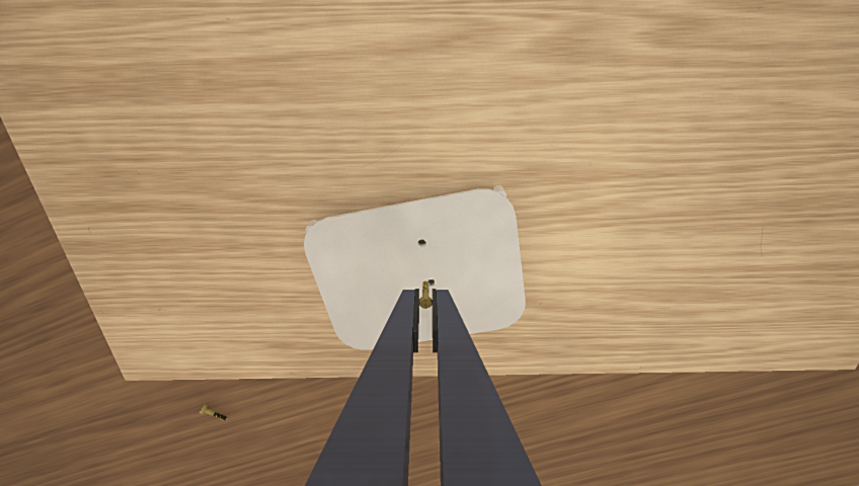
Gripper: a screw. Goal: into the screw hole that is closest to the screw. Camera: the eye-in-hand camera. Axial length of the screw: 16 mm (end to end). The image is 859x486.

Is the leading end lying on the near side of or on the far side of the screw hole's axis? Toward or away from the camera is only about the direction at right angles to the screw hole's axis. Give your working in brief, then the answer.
Leading end at (425,283), screw hole at (431,283)
Gap along the axis ≈ 11.8 mm
Pushed straight in, it lands at (425,270)
Its miss has a component of 12.5 px to the near side
Scale that way ≈ 1.68 px/mm
Offset = 12.5 / 1.68 = 7.4 mm
Answer: near side
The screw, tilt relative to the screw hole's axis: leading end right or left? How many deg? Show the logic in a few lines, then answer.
Leading end at (425,283)
10 mm back along its center line: (425,295)
If it were straight, that would be at (425,295)
The difference has a component of 0.1 px right
At about 2.2 px/mm, that's 0.1 / 2.2 = 0.0 mm
Its tail end leans asin(0.0 / 10) = 0° that way
Answer: 0 degrees
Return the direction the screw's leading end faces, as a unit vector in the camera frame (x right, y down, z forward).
[-0.01, -0.44, 0.90]
